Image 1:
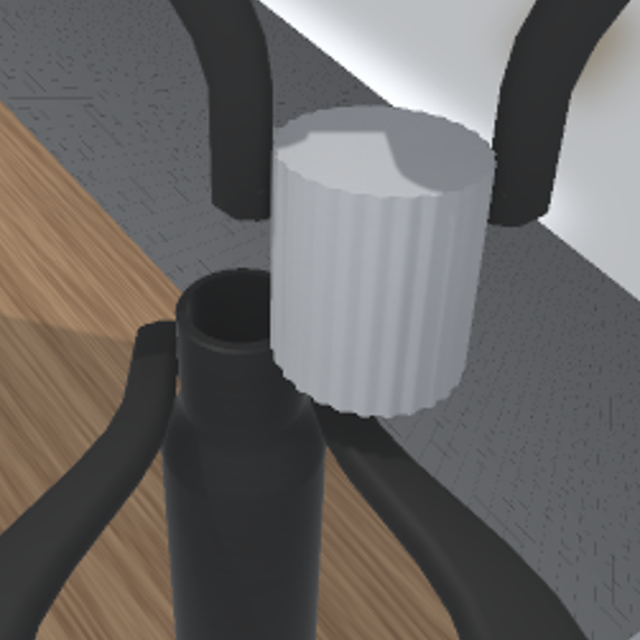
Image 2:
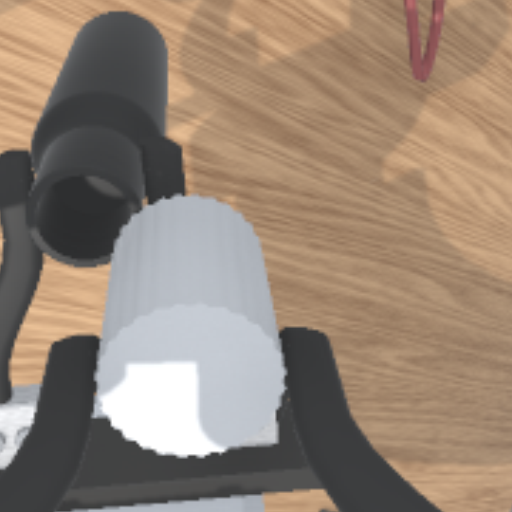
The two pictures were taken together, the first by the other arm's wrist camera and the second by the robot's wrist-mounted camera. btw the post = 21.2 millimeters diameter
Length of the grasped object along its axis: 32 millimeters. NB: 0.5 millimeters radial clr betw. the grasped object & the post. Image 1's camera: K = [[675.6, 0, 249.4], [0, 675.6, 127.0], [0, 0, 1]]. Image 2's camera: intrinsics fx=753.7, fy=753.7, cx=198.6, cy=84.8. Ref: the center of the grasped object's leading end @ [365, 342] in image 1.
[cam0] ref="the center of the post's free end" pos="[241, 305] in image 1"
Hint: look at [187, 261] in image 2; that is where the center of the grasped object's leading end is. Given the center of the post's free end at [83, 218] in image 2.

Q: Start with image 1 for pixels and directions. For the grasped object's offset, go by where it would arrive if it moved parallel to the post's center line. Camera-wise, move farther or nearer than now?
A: Farther
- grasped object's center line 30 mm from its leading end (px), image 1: [380, 155]
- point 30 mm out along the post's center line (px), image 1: [239, 132]
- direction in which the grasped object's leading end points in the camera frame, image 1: [0.01, 0.92, 0.39]
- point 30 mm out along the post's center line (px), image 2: [59, 325]
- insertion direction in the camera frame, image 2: [-0.03, -0.34, 0.94]
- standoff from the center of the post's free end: 1.0 mm
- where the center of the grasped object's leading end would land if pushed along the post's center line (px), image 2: [187, 258]
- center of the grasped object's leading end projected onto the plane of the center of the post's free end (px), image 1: [365, 348]
